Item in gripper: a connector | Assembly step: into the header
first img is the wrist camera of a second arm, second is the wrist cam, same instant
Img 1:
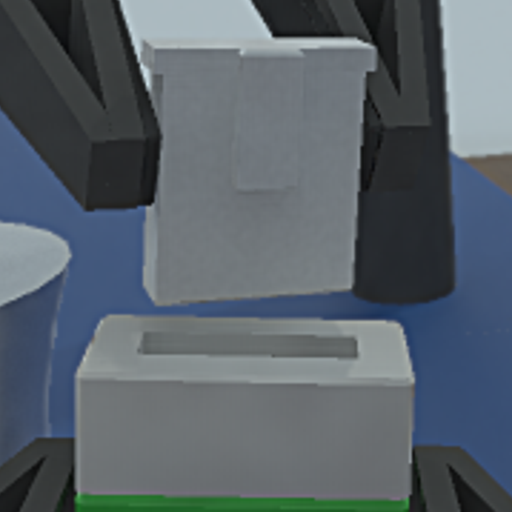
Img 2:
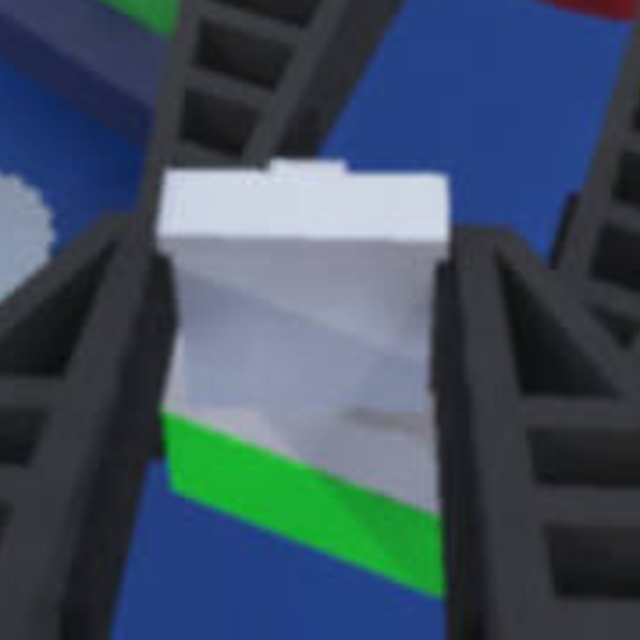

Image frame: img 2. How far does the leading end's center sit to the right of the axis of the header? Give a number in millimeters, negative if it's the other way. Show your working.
Leading end at (309, 383), header at (334, 327)
Gap along the axis ≈ 2.4 mm
Pushed straight in, it lands at (309, 399)
Its miss has a component of 25.0 px to the left
Scale that way ≈ 13.21 px/mm
Offset = 25.0 / 13.21 = 1.9 mm
=> -1.9

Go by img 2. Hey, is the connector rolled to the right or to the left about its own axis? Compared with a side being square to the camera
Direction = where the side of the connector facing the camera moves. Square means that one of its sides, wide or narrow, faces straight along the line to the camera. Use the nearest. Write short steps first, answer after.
Across its leading end, its midline runs from (193, 380) to (425, 385)
Square to the camera, that would run from (192, 388) to (424, 377)
So it's rolled about 4° to the left
=> left

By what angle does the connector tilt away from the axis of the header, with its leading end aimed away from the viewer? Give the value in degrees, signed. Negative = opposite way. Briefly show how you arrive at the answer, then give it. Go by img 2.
Leading end at (309, 383)
20 mm back along its center line: (305, 214)
If it were straight, that would be at (308, 223)
The difference has a component of 9.0 px away from the viewer
At about 13.33 px/mm, that's 9.0 / 13.33 = 0.7 mm
Its rear end leans asin(0.7 / 20) = 2° that way, so its leading end points toward the viewer
=> -2

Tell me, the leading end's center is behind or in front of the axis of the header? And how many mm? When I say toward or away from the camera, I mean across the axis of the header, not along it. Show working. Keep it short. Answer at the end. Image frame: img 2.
Img 2: leading end at (309, 383), header at (334, 327)
Img 1: leading end at (248, 290), header at (249, 344)
Let g be the gap along the axis, d the offset away from img 2's camera, and s the offset to the right in img 2
s ≈ -1.9 mm
In img 2 it looks -3.8 mm out along the axis: 0.51 g + 0.86 d + 0.01 s = -3.8
In img 1 it looks 4.5 mm out along the axis: 0.93 g - 0.34 d - 0.12 s = 4.5
Solving: g = 2.5 mm, d = -5.9 mm
=> in front, 5.9 mm

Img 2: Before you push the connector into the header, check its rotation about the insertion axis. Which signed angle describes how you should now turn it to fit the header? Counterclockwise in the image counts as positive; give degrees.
-20°

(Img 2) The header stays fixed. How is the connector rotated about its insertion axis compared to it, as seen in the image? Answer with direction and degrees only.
counterclockwise 20 degrees

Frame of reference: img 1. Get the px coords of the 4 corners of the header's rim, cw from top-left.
(144, 331), (356, 336), (359, 358), (136, 353)

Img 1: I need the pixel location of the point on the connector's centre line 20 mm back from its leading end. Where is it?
(259, 56)

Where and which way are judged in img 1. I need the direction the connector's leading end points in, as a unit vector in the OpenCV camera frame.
[-0.06, 0.99, 0.16]

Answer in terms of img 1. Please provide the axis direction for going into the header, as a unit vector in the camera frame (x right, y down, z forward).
[-0.03, 0.99, 0.14]

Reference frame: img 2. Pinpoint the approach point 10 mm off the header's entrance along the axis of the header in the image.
(336, 253)

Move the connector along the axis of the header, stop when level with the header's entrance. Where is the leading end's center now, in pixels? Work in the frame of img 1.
(247, 317)
